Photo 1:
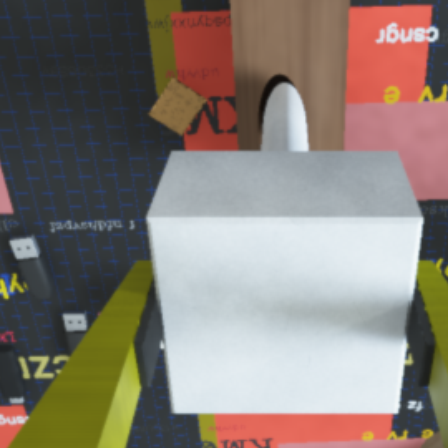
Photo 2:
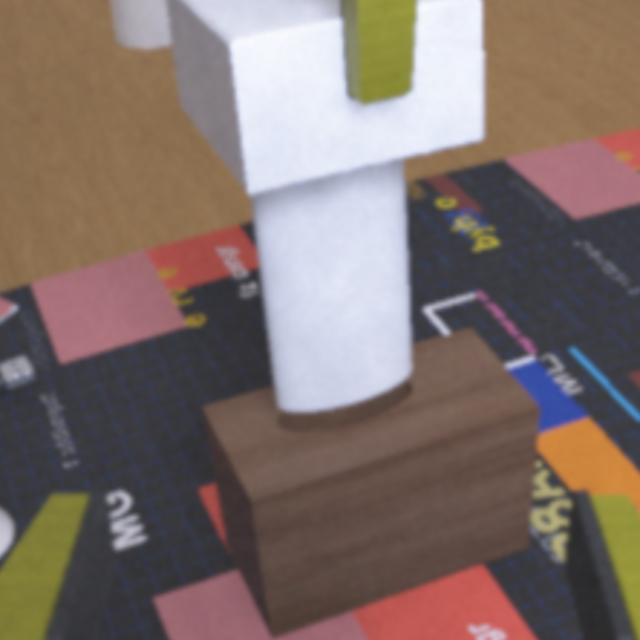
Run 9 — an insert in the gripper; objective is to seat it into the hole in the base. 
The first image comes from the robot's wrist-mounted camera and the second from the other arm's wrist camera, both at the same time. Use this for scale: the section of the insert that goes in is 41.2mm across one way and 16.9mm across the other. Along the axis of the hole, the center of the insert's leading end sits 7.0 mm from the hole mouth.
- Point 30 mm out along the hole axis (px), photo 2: (340, 320)
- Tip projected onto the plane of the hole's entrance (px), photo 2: (346, 407)
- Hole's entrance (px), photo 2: (345, 404)

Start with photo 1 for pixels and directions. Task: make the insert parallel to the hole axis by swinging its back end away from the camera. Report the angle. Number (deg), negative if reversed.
0
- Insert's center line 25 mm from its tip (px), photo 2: (339, 316)
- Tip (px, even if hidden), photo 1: (284, 133)

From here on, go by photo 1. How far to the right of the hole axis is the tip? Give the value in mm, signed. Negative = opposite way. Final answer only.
1.5

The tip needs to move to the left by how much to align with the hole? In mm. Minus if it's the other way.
1.5
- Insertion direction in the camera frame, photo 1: [-0.03, -0.52, 0.86]
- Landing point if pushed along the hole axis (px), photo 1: (284, 126)

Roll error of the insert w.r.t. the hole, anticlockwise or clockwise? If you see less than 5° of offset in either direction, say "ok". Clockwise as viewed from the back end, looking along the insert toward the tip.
ok

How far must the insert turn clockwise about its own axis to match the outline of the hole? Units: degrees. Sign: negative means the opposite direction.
-1
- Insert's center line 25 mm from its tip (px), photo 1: (284, 159)
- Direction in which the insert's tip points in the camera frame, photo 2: [0.07, 0.76, 0.65]

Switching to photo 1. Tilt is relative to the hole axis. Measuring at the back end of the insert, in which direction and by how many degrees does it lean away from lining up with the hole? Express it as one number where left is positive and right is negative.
+2°
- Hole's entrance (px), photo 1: (280, 125)
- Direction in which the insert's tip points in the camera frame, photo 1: [0.00, -0.52, 0.85]
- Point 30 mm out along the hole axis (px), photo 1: (282, 156)
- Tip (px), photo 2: (345, 388)

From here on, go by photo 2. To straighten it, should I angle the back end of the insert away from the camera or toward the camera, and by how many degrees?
Toward the camera, 2 degrees

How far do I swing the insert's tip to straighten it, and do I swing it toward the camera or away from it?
2°, away from the camera
